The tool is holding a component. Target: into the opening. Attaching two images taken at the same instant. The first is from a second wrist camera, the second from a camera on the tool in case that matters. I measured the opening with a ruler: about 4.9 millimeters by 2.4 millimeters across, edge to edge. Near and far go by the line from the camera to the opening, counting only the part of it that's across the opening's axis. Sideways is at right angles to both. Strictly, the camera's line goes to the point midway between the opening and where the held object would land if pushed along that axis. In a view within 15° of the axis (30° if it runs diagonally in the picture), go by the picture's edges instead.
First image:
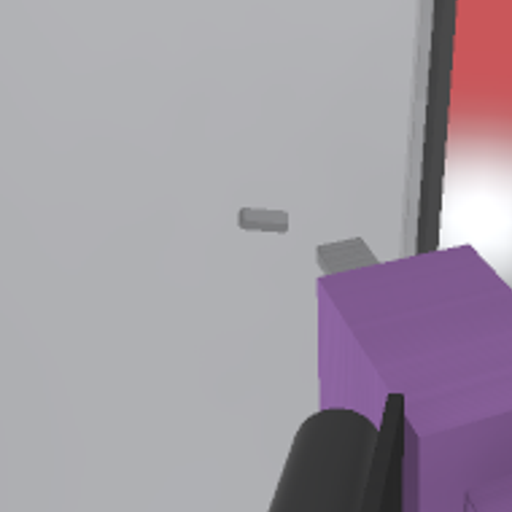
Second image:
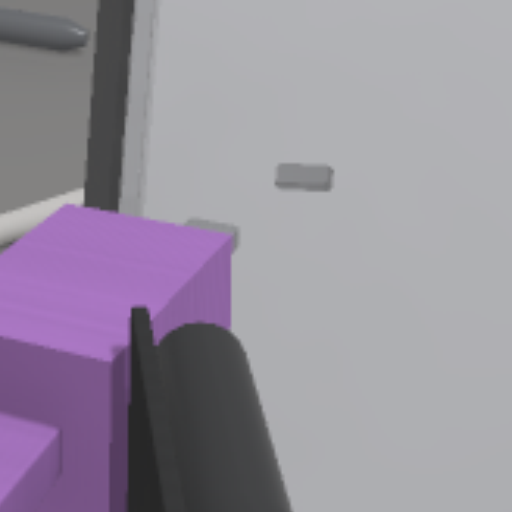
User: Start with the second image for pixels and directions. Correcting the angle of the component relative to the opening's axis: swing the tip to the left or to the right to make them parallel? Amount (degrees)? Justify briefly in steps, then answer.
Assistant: Tip at (214, 231)
30 mm back along its center line: (56, 392)
If it were straight, that would be at (282, 420)
The difference has a component of 198.5 px to the left
At about 15.75 px/mm, that's 198.5 / 15.75 = 12.6 mm
Its tail end leans asin(12.6 / 30) = 25° that way, so its tip points to the right
Answer: 25° left
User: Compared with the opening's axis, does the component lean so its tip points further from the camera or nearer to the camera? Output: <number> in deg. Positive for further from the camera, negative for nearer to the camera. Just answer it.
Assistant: 13
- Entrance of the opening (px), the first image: (263, 220)
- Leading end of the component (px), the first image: (338, 249)
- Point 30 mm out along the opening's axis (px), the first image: (169, 405)
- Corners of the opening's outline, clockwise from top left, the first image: (239, 207), (289, 211), (288, 233), (238, 229)
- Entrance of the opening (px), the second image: (304, 177)
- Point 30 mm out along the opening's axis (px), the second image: (392, 336)
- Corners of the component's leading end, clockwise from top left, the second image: (189, 216), (240, 225), (239, 246), (189, 237)
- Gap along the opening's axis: 8.3 mm
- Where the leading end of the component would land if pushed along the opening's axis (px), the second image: (201, 193)
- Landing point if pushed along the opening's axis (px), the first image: (353, 208)
